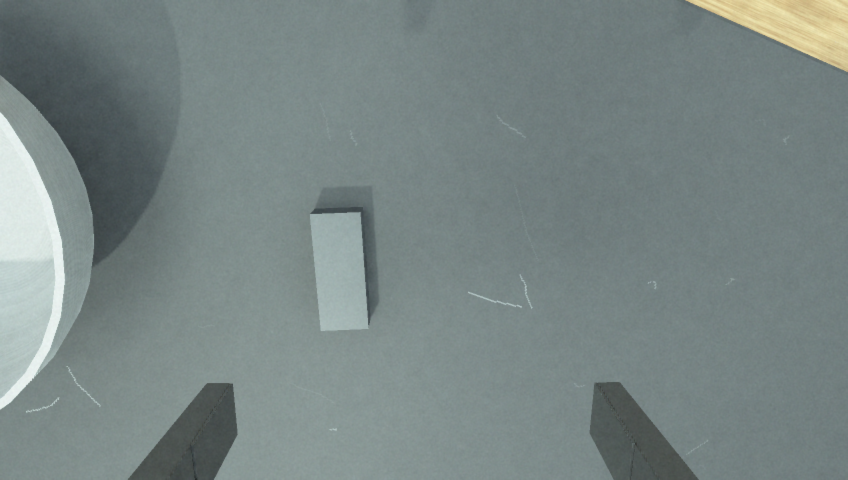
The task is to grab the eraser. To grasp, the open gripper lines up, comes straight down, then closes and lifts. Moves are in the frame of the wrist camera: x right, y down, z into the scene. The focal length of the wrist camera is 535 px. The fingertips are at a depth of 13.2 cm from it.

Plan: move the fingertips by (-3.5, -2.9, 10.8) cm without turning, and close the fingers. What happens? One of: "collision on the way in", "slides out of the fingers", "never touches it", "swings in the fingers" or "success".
success
